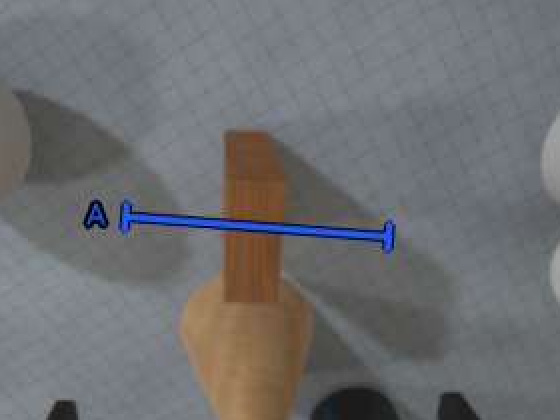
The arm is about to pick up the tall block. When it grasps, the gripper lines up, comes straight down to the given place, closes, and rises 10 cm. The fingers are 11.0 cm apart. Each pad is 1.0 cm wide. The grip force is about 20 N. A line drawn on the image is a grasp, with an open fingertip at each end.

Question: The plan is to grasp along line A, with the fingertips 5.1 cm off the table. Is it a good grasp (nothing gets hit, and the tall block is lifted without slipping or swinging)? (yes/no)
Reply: yes
